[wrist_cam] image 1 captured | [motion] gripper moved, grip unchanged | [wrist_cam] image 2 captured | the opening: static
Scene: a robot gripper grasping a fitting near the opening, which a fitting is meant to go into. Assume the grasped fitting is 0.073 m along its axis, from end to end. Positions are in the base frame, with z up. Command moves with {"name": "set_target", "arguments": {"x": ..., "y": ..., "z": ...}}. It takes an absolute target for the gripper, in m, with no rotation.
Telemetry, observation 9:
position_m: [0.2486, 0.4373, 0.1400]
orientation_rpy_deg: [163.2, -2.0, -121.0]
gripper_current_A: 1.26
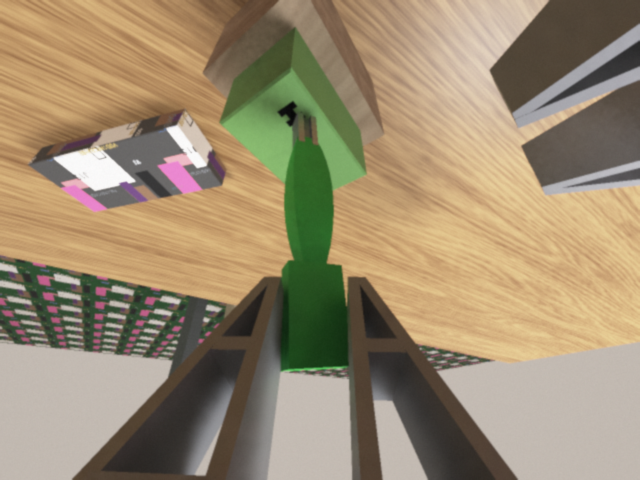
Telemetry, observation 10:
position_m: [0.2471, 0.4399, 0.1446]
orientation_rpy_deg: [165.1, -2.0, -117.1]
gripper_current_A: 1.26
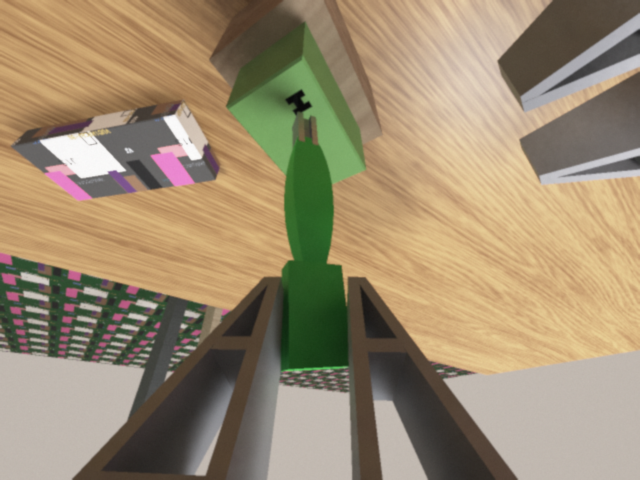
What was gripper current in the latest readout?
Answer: 1.26 A
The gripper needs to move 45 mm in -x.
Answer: {"name": "set_target", "arguments": {"x": 0.2021, "y": 0.4399, "z": 0.1446}}
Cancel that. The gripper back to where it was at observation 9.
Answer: {"name": "set_target", "arguments": {"x": 0.2486, "y": 0.4373, "z": 0.1400}}
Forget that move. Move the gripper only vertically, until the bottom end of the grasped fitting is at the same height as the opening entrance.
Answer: {"name": "set_target", "arguments": {"x": 0.2471, "y": 0.4399, "z": 0.1384}}
